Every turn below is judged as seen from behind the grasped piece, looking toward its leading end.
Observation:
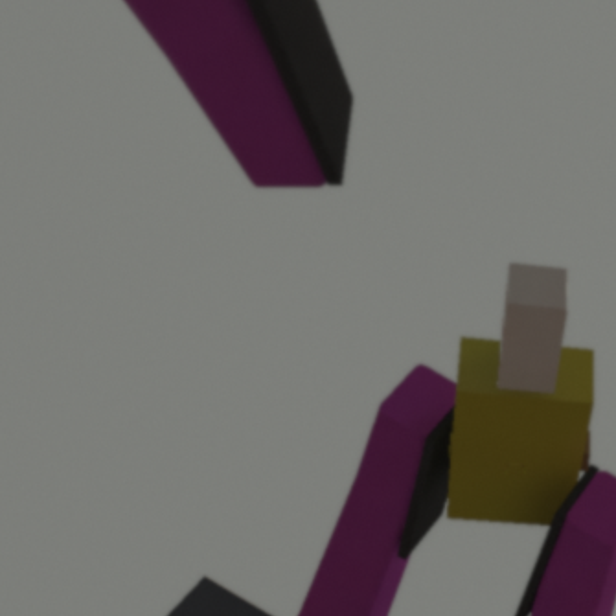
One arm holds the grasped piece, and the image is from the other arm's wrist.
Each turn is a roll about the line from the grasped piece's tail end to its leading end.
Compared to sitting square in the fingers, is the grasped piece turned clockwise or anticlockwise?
clockwise
